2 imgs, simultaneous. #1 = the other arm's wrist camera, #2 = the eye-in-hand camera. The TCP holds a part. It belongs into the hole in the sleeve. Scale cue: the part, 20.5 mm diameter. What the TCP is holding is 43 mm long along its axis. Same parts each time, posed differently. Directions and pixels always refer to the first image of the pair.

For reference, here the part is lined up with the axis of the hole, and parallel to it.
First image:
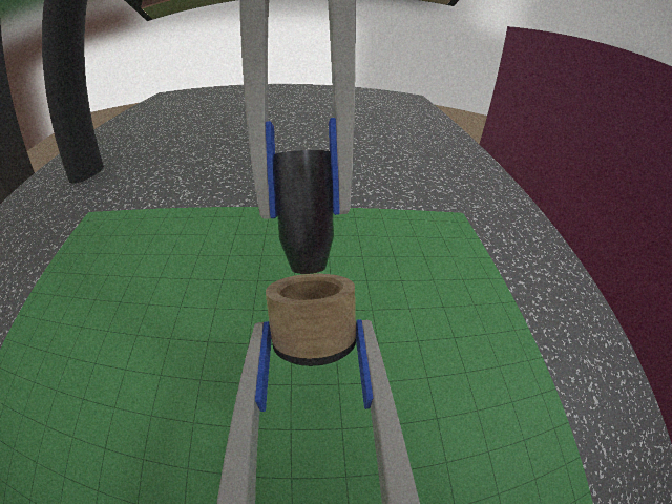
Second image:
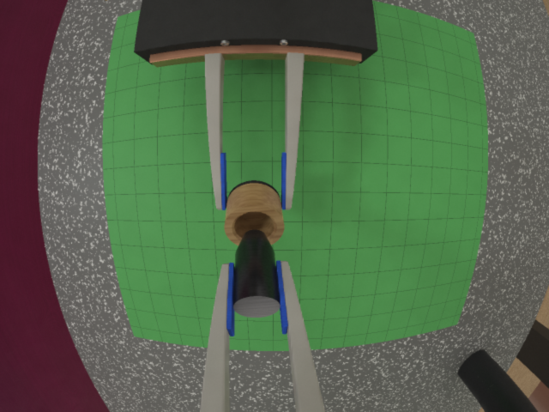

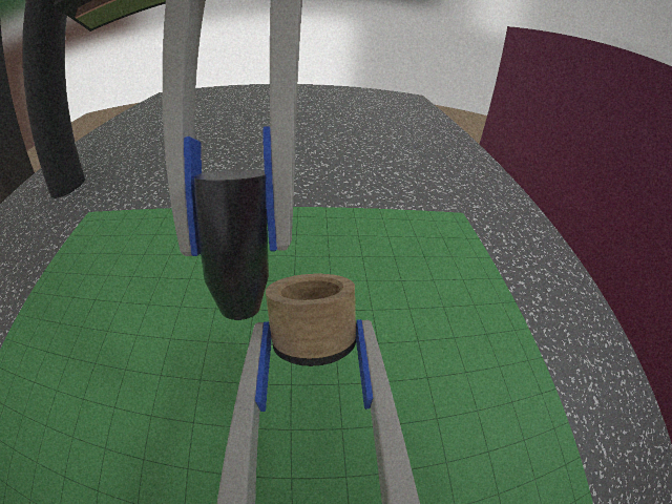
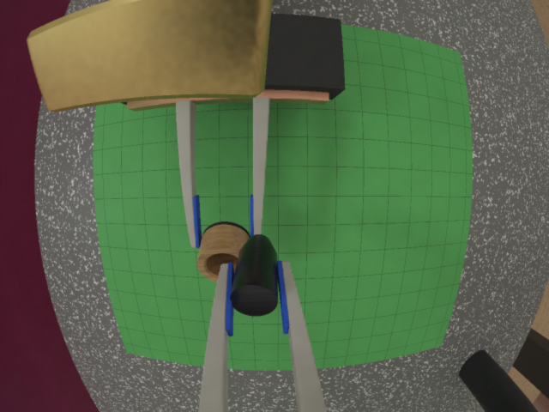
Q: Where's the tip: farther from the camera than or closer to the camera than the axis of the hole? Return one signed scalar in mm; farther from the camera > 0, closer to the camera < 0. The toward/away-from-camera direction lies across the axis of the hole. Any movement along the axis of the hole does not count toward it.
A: -17
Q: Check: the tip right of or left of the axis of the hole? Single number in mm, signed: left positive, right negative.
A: 26
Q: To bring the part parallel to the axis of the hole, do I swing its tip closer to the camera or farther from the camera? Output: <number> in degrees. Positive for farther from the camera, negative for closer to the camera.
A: -10
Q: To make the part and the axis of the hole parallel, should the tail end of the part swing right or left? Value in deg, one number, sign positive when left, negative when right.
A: 3
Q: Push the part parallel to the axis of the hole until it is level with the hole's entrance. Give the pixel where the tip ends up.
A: (240, 312)
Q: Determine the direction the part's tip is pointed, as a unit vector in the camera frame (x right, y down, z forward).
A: [-0.05, 0.92, 0.38]

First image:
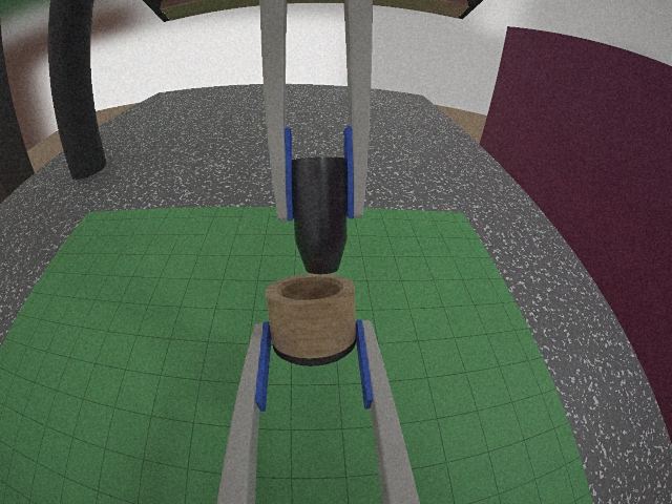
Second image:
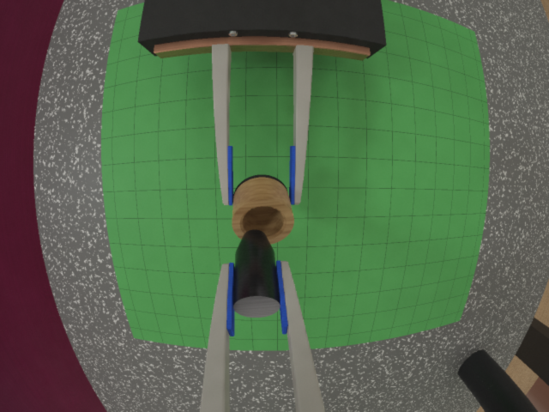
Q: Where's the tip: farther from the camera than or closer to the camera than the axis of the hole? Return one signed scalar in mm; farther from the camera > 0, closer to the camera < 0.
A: 5
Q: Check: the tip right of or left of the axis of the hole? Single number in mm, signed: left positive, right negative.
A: -5
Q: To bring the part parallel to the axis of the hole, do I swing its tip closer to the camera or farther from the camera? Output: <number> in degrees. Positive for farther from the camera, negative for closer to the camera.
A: 0
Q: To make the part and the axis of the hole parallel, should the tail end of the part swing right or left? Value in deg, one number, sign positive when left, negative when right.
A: 1
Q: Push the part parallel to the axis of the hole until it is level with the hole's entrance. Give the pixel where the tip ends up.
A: (322, 282)
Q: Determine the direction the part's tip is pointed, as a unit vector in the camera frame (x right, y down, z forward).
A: [0.02, 0.97, 0.23]

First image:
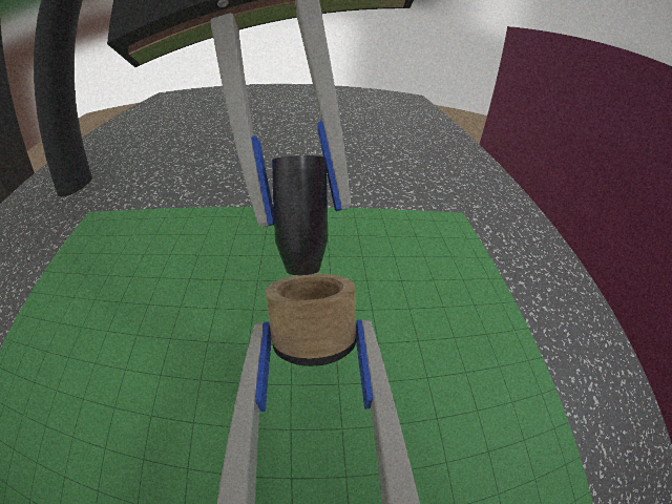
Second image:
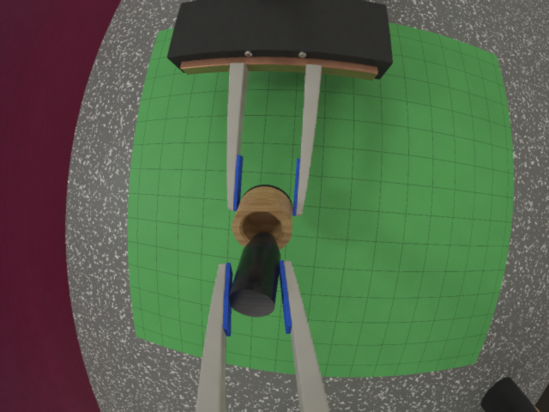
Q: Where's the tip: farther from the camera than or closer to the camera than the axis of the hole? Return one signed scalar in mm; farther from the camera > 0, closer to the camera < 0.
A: 3
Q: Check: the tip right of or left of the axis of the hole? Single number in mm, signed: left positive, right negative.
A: 2
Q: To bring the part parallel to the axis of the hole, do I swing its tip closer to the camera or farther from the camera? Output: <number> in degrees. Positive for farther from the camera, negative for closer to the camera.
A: 2
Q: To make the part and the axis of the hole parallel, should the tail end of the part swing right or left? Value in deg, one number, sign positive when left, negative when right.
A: 2
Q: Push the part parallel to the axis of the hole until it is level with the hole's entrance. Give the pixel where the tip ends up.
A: (304, 285)
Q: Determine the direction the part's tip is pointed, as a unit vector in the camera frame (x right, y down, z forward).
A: [0.02, 0.98, 0.20]

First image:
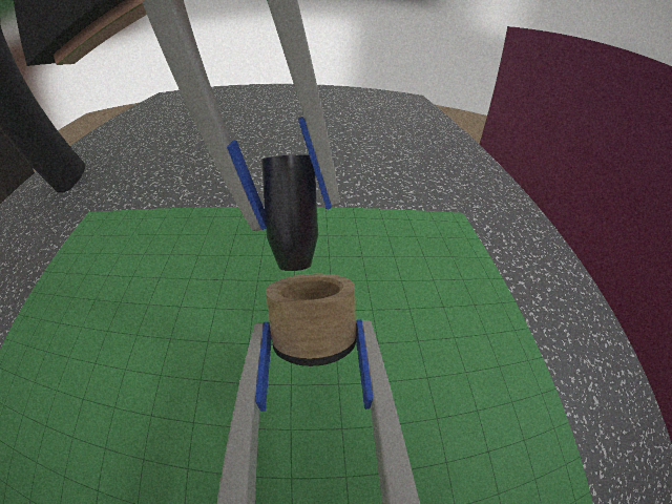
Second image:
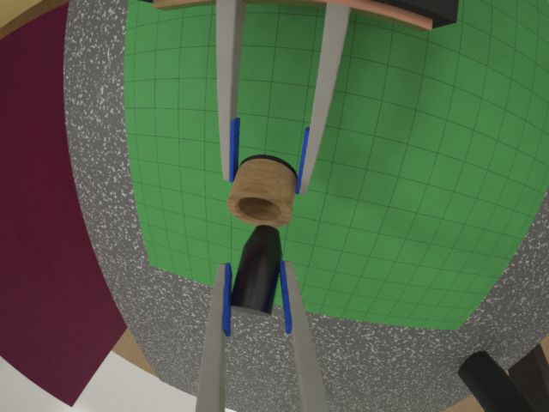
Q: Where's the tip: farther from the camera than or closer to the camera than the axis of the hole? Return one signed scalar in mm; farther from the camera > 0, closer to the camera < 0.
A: 7
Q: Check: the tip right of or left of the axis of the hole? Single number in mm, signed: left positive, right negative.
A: 5
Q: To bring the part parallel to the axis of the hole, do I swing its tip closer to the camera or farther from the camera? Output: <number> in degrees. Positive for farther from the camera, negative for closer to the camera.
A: 0
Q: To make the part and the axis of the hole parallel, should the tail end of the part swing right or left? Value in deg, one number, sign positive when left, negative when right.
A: 0
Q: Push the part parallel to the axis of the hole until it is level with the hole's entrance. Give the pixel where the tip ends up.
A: (296, 282)
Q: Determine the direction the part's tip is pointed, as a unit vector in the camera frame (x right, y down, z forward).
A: [0.04, 0.97, 0.23]
